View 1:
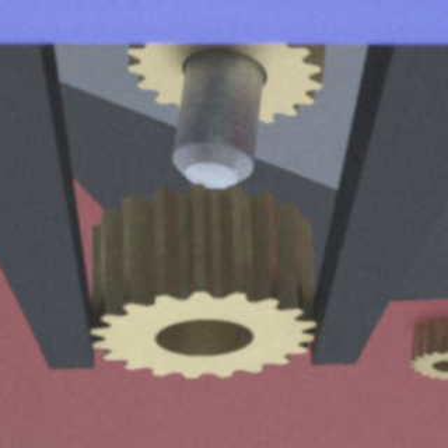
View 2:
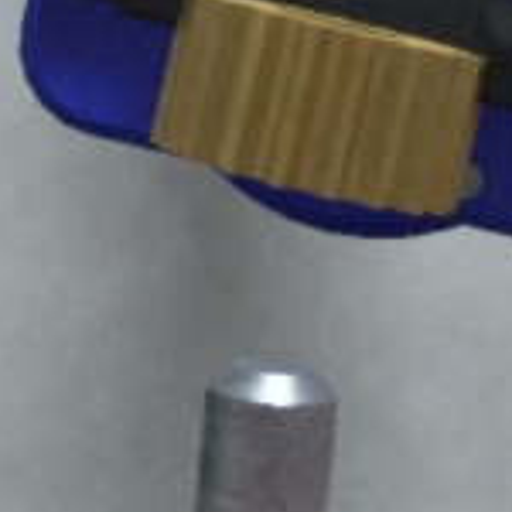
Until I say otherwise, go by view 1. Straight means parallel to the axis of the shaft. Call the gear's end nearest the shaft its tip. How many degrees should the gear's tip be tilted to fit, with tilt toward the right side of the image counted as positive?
8°
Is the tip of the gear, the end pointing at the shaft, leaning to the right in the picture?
No
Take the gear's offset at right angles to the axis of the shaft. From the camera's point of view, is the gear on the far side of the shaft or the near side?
The near side
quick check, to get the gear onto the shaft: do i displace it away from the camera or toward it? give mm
away from the camera, 12.1 mm
